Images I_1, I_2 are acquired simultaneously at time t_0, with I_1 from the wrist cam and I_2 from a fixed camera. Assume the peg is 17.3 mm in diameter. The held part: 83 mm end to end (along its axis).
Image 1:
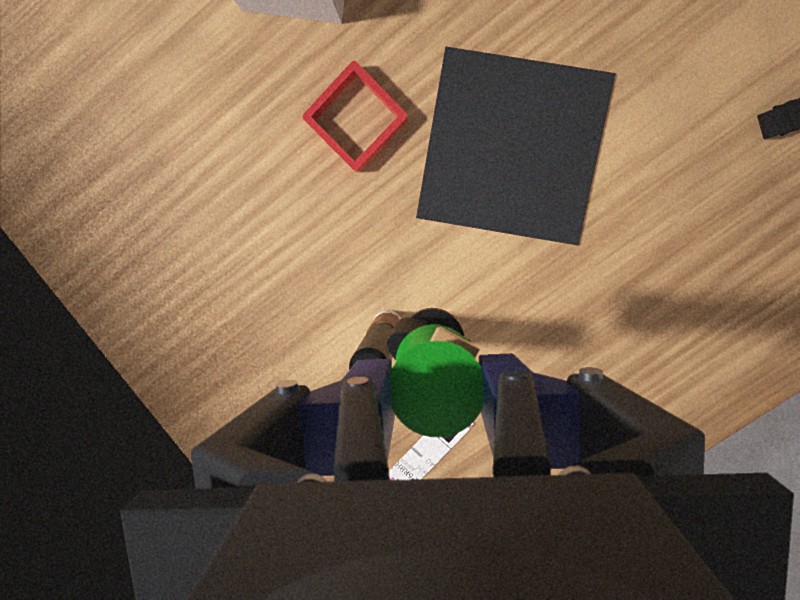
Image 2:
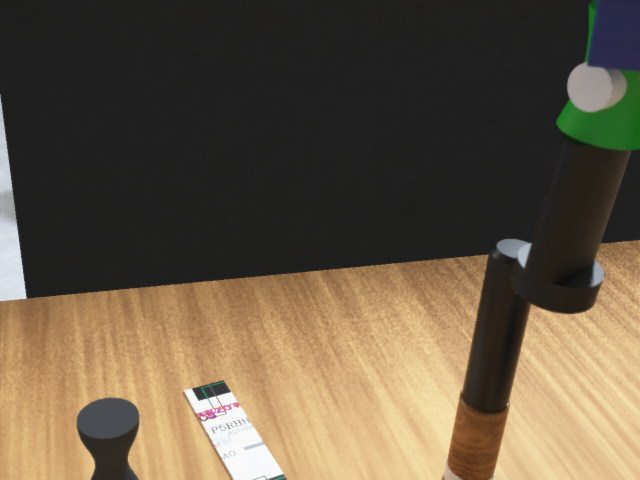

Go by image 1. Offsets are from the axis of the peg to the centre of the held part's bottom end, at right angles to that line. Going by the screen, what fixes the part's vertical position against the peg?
Bring it lower

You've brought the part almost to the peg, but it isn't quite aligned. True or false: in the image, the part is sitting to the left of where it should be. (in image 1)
False

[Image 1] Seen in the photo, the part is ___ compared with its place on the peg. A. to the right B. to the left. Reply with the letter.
A

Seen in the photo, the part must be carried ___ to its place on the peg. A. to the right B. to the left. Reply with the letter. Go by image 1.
B

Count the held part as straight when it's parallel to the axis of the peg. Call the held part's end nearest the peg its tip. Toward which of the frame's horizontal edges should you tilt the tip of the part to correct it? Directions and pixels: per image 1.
Toward the top edge

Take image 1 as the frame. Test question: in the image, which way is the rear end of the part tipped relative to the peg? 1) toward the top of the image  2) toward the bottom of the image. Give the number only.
1

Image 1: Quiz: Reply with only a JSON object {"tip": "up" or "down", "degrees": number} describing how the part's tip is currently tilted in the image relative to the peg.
{"tip": "down", "degrees": 3}
